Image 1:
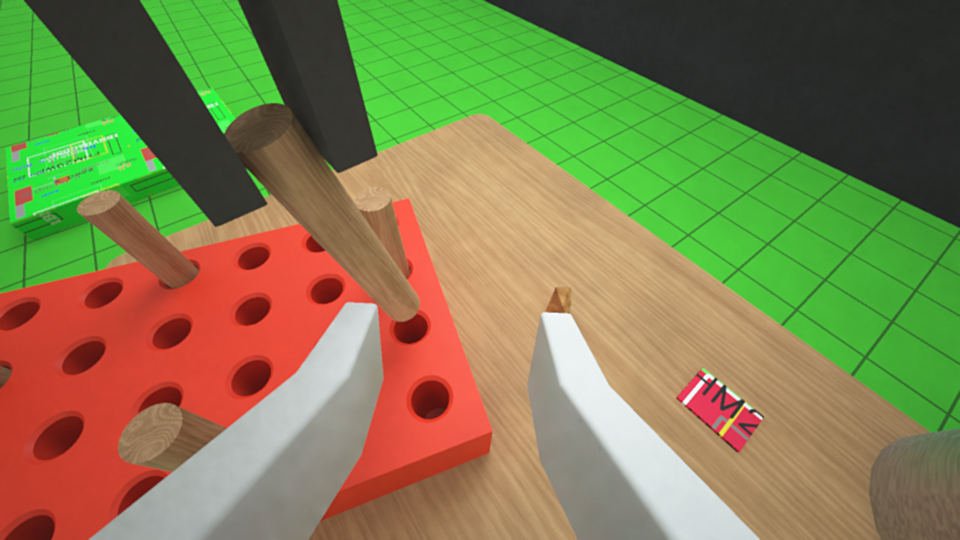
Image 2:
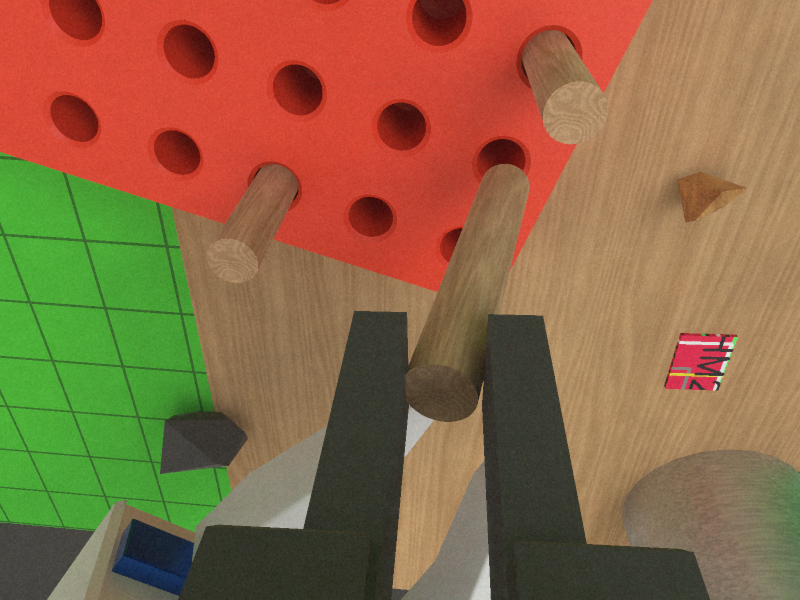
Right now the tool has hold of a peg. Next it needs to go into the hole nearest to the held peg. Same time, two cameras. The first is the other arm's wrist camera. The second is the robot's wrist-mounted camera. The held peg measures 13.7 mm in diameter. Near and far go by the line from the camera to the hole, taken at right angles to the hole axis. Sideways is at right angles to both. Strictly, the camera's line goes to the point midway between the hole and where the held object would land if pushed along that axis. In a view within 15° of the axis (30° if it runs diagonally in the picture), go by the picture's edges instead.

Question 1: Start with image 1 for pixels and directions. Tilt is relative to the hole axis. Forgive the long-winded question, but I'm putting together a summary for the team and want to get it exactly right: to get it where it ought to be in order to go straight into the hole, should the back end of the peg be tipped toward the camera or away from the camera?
Away

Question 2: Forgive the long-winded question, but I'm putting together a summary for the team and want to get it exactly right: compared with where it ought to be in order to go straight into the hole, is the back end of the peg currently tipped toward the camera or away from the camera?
Toward

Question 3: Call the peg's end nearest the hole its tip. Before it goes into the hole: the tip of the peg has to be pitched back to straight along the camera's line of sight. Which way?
Toward the lens

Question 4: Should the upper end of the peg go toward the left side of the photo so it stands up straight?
No
